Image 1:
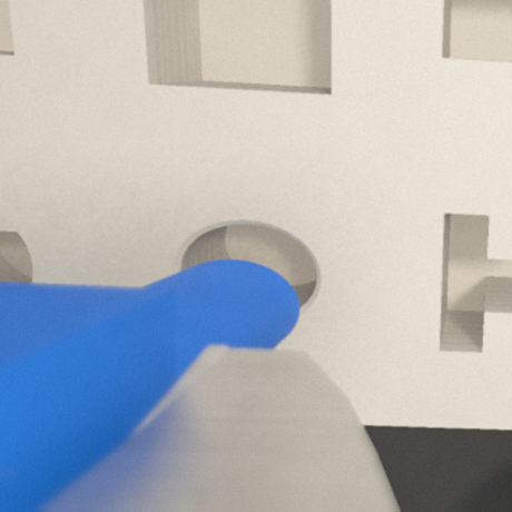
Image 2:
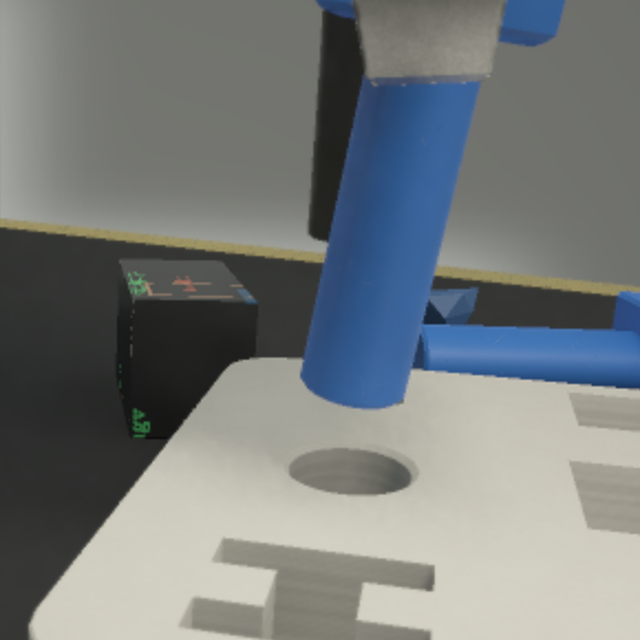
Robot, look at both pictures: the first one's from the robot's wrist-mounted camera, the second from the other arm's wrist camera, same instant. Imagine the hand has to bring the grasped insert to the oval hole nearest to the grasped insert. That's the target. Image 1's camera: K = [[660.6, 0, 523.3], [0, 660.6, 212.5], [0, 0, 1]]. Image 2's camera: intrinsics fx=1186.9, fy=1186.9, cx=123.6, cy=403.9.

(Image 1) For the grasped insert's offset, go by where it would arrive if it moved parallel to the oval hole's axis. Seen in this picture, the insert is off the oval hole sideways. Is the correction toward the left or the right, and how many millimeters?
Toward the left, 3 mm
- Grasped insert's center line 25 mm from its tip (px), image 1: [158, 353]
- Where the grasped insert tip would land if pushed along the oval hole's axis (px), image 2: [344, 470]
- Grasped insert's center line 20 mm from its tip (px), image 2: [380, 258]

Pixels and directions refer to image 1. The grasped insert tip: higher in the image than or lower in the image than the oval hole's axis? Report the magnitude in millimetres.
1 mm lower
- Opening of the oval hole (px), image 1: [247, 275]
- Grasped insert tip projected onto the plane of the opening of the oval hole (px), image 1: [261, 279]
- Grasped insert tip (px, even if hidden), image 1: [234, 305]
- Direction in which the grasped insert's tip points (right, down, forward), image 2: [-0.15, 0.94, 0.31]

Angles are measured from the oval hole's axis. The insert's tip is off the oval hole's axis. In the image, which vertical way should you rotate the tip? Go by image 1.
Up

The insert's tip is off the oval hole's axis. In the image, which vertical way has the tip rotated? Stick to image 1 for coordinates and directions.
Down
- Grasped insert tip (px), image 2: [351, 389]
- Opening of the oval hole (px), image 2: [350, 466]
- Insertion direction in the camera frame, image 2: [-0.03, 0.96, 0.28]
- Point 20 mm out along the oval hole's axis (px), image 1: [199, 317]
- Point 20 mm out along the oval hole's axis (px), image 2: [361, 340]
